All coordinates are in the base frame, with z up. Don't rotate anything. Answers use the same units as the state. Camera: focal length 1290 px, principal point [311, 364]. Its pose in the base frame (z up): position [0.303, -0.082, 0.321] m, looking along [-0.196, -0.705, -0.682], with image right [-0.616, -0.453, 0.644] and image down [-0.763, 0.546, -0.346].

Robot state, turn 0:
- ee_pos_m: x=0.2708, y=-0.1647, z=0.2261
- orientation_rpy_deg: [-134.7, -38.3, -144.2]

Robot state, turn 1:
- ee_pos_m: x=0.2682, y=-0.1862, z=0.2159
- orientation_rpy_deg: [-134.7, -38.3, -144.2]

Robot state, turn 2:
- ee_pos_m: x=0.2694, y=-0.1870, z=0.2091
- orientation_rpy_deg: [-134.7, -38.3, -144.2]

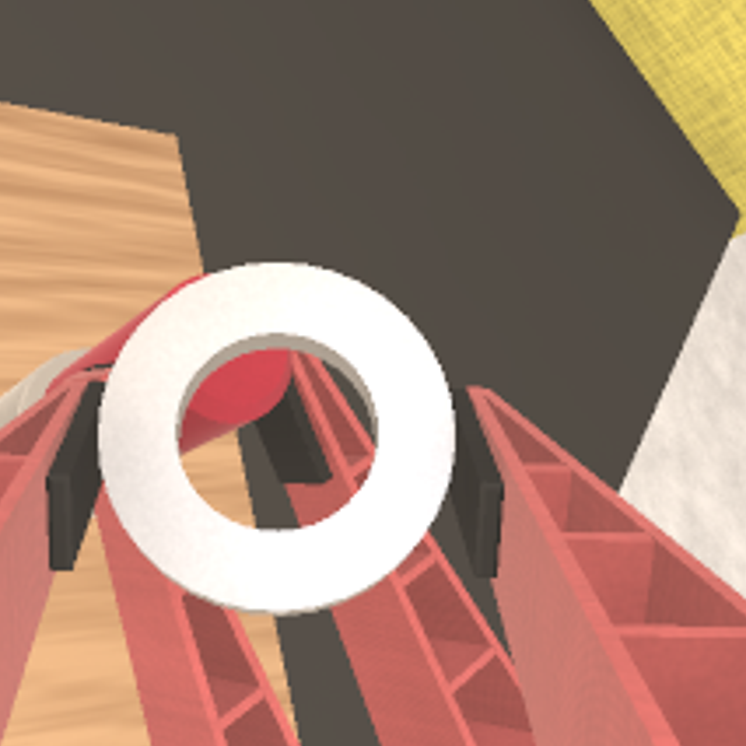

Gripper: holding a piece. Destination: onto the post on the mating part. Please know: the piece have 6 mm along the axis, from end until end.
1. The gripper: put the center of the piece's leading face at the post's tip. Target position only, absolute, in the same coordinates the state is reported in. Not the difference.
x=0.2794, y=-0.2015, z=0.1988

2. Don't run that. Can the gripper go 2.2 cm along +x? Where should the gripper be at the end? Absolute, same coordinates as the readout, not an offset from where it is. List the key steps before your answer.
Now at x=0.2694, y=-0.1870, z=0.2091
Move by x=0.0220, y=0.0000, z=0.0000
x: 0.2694 + 0.0220 = 0.2914
y: -0.1870 + 0.0000 = -0.1870
z: 0.2091 + 0.0000 = 0.2091
Answer: x=0.2914, y=-0.1870, z=0.2091

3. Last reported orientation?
[-134.7, -38.3, -144.2]

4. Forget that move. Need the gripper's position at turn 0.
x=0.2708, y=-0.1647, z=0.2261
